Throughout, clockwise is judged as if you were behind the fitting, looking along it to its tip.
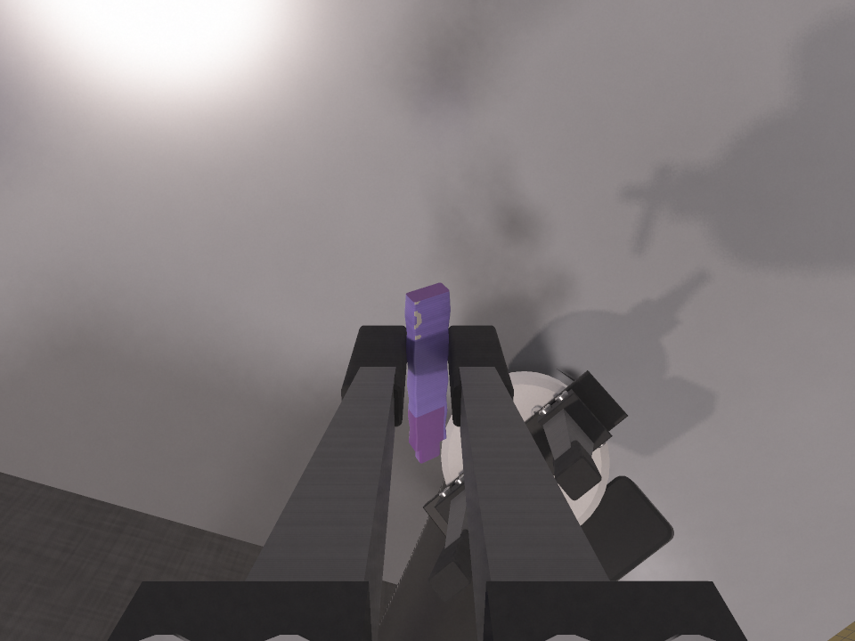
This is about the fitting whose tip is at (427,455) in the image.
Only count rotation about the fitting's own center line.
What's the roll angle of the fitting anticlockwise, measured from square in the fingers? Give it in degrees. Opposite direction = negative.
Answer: 30

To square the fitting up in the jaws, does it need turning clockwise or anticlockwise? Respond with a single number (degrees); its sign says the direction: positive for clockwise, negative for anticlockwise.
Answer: 30

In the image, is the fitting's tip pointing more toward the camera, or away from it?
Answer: Away
